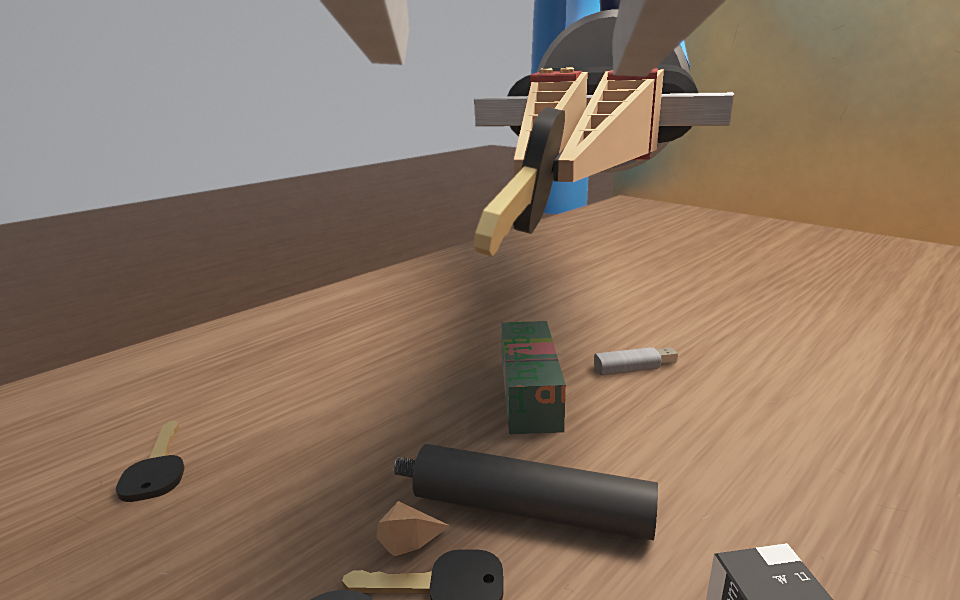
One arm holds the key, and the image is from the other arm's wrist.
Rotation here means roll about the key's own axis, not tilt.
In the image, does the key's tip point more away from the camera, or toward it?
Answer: toward
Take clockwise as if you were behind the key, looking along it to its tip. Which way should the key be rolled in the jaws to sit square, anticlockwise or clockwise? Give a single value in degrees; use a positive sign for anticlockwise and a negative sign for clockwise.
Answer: -12
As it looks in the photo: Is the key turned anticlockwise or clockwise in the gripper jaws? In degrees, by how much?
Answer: clockwise, 12°
